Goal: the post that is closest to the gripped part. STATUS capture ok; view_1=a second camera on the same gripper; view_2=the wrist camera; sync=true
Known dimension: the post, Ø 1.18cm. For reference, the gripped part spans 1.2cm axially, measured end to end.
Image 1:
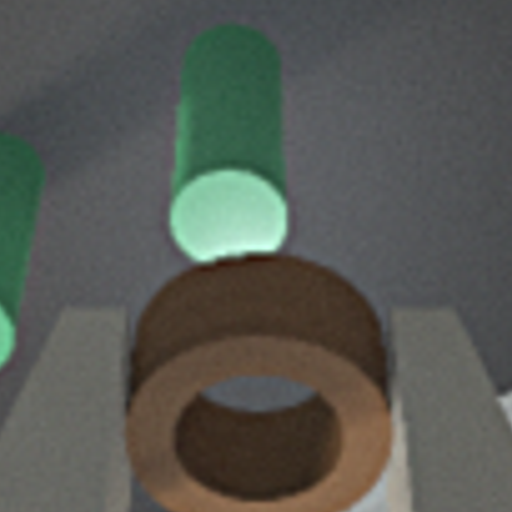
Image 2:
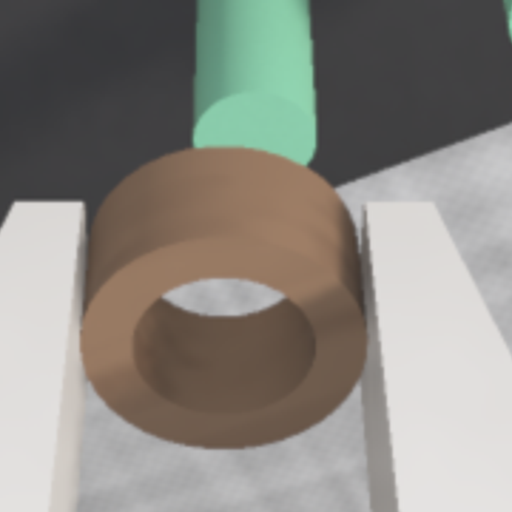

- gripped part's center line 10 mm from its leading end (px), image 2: (223, 329)
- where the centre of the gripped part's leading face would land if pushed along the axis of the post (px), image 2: (224, 119)
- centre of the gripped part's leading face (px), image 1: (258, 350)

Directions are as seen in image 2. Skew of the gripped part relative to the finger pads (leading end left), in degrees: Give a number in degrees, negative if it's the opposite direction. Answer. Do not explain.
0.0
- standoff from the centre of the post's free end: 1.8 cm

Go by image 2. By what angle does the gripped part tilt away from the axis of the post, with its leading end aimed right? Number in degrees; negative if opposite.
-0.3
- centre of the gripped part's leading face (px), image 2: (223, 251)
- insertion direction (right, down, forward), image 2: [0.00, -0.61, 0.79]
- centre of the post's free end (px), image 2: (255, 140)

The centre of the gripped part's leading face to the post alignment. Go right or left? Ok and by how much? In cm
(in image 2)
right, 0.3 cm

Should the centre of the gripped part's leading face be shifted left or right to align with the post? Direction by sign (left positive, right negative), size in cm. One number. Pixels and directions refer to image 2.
-0.3
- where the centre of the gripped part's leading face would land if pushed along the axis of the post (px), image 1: (257, 240)
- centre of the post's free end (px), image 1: (229, 220)

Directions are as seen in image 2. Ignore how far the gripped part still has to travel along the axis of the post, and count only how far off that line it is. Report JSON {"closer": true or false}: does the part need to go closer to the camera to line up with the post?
{"closer": false}

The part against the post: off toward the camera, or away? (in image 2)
toward the camera
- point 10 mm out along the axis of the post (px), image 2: (256, 209)
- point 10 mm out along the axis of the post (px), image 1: (228, 276)
